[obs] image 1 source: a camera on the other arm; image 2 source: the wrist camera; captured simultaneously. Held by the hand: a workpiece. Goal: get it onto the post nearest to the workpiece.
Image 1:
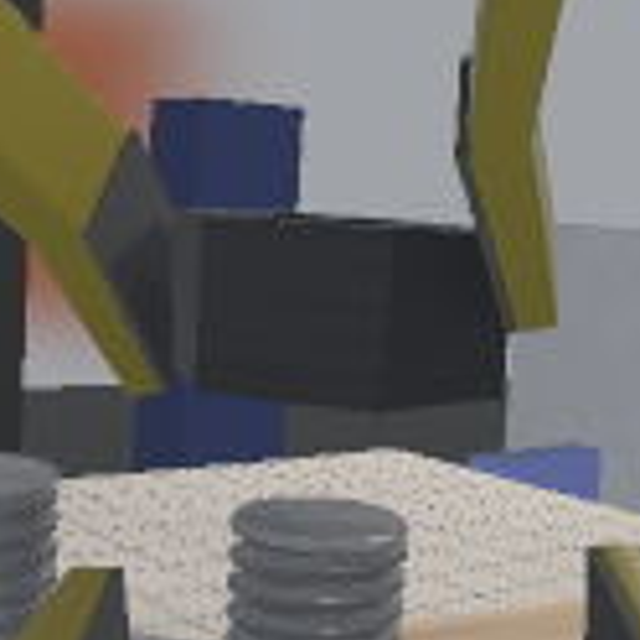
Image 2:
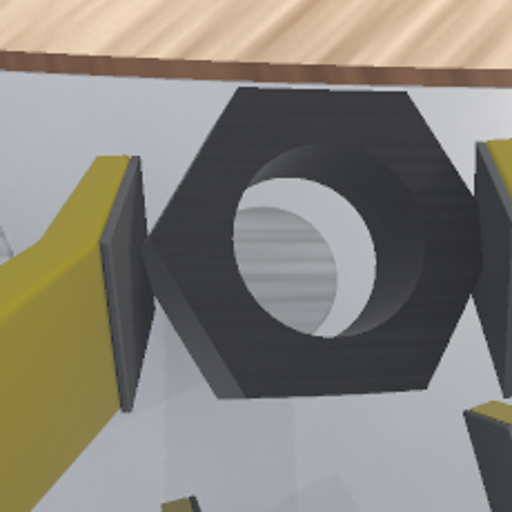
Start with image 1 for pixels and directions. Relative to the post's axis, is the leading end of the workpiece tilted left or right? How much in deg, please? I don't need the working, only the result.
0°
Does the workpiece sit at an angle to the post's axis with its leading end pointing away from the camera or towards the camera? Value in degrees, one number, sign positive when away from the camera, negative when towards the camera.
0
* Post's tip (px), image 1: (320, 516)
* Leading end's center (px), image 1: (329, 381)
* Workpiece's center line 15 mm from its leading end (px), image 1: (339, 238)
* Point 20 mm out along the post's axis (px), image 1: (332, 329)
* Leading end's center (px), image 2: (292, 261)
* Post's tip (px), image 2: (266, 277)
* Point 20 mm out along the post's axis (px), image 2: (303, 254)
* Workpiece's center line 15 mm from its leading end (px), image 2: (326, 241)
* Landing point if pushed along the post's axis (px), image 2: (267, 277)
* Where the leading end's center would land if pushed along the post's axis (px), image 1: (320, 516)
